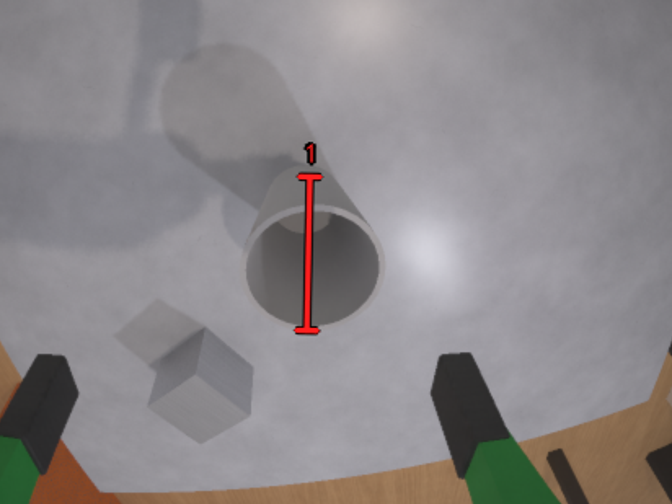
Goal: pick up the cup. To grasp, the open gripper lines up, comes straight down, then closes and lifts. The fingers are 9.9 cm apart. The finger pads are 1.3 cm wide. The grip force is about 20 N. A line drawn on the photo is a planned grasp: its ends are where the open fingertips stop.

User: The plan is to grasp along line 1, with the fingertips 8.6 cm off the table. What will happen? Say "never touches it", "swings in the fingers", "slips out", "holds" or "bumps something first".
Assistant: holds
